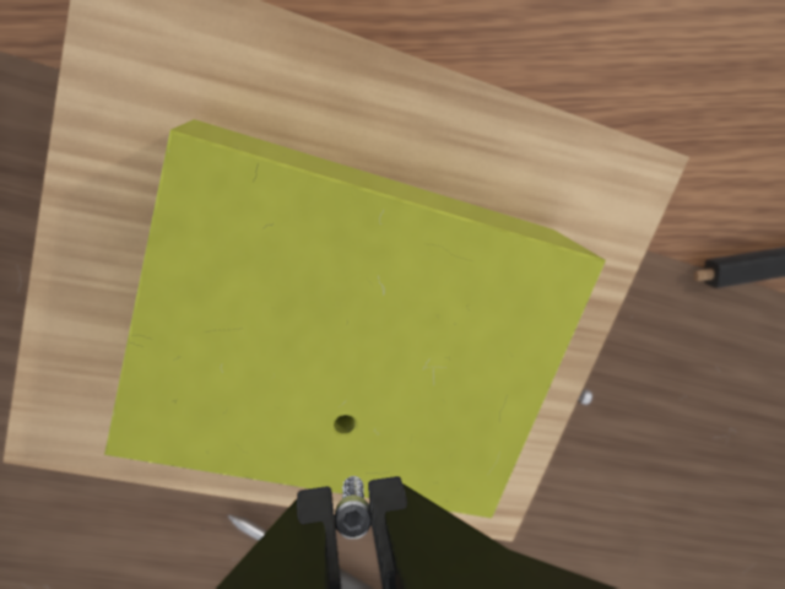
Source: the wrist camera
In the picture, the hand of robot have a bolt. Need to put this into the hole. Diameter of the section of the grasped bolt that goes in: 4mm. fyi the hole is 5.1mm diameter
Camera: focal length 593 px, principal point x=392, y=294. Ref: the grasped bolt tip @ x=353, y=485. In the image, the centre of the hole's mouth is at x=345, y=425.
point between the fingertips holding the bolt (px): x=351, y=504
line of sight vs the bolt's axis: 17 degrees
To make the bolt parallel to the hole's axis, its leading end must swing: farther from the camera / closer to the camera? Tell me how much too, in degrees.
21 degrees closer
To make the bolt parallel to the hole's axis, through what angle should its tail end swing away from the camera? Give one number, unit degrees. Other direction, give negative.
21
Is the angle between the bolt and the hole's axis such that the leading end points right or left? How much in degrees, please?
3 degrees right
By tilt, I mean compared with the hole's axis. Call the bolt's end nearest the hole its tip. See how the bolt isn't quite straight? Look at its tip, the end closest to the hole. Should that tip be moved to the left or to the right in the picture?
Left
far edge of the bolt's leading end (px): x=354, y=496
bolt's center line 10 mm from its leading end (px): x=353, y=503
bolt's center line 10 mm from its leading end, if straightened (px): x=358, y=521
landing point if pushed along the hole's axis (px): x=344, y=424
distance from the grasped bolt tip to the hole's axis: 0 mm
